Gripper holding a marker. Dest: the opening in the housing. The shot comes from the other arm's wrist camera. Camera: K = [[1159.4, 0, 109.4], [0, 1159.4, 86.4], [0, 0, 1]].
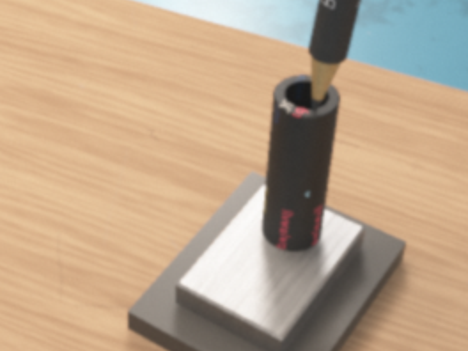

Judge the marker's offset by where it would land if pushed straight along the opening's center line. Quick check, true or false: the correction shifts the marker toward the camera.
False
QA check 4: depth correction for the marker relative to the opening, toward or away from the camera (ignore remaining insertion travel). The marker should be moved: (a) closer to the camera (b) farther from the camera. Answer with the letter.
b
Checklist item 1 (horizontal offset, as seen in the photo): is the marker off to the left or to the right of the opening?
Right
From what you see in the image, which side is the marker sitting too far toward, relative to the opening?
The right
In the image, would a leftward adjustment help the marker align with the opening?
Yes
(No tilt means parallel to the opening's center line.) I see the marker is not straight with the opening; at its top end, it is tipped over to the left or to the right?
It is tipped to the right.
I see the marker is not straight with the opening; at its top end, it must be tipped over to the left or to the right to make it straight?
It must be tipped to the left.
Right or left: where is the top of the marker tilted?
right
